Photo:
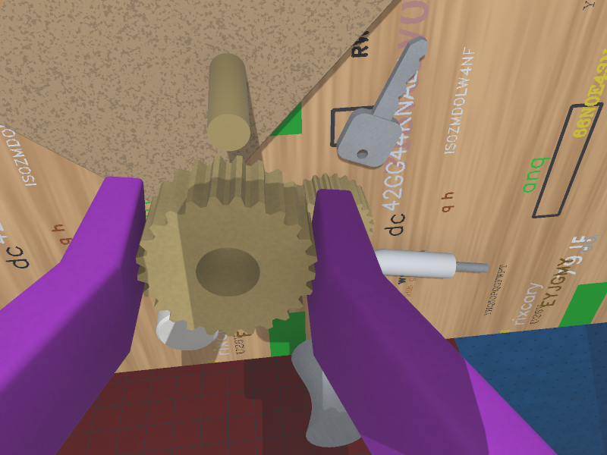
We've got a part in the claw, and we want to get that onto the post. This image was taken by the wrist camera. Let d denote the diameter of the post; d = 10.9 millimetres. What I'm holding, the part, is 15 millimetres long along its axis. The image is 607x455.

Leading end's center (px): (230, 227)
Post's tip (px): (228, 133)
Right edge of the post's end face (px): (250, 133)
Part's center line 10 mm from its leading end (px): (229, 257)
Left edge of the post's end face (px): (207, 133)
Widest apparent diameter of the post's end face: 43 px
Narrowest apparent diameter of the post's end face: 37 px
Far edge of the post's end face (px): (229, 151)
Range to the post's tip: 14.1 cm
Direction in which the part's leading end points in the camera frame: [-0.07, -0.58, 0.81]
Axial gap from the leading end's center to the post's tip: 36.4 mm
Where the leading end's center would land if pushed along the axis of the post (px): (228, 132)
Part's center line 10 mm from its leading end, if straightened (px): (231, 261)

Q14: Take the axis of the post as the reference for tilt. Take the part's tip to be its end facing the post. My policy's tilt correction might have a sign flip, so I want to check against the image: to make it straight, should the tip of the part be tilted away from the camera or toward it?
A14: The tip should be tilted toward the camera.

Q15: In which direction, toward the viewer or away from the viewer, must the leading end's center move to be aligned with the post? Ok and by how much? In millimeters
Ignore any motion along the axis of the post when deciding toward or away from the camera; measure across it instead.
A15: Away, 0.2 mm
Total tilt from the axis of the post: 7 degrees
